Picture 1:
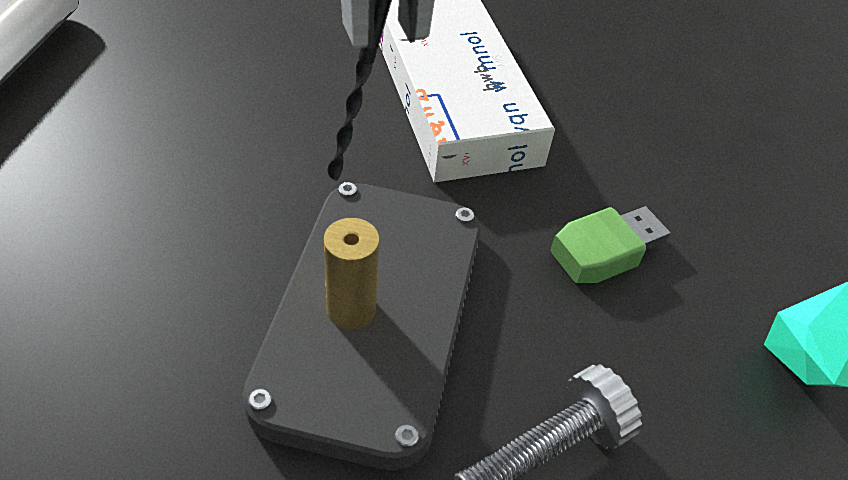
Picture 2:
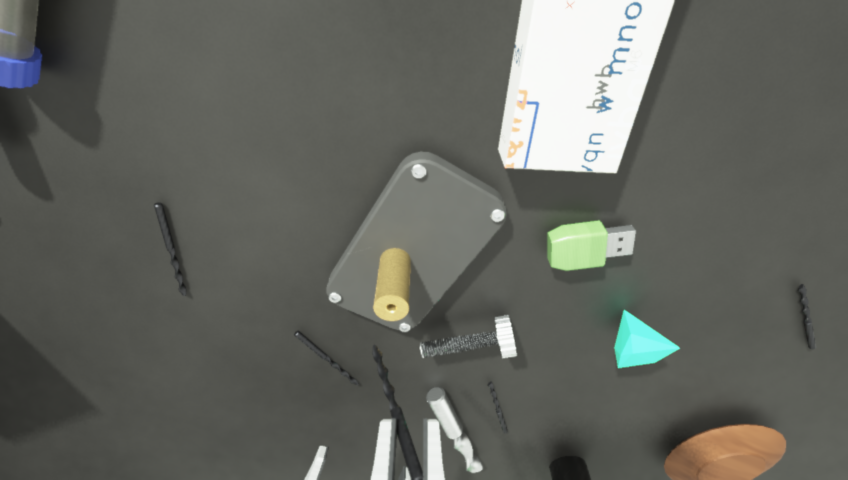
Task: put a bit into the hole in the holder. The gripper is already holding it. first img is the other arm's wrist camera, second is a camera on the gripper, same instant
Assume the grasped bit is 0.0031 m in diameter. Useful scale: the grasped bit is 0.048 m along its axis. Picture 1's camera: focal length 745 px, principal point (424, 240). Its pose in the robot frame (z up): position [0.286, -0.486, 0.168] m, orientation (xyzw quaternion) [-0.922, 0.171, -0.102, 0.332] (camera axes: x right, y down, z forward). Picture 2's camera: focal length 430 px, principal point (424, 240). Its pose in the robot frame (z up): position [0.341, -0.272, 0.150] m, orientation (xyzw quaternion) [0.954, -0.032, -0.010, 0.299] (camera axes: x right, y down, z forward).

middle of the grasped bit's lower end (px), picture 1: (332, 176)
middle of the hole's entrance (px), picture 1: (351, 238)
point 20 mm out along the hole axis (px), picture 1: (351, 176)
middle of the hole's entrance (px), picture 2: (391, 308)
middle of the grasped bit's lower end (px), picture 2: (375, 348)
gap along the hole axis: 19.6 mm
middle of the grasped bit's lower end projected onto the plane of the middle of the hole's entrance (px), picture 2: (380, 305)
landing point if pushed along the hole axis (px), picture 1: (334, 237)
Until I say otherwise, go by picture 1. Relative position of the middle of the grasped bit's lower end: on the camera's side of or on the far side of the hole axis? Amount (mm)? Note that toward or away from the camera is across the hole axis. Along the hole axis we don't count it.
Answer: far side, 0.3 mm
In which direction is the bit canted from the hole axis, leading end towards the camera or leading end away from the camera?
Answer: towards
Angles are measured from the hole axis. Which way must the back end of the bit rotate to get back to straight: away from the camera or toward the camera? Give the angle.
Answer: Toward the camera, 13.3°
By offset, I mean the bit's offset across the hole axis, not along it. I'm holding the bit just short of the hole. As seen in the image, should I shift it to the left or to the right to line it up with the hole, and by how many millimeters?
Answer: To the right, 3.9 mm
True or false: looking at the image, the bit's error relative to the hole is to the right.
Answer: False
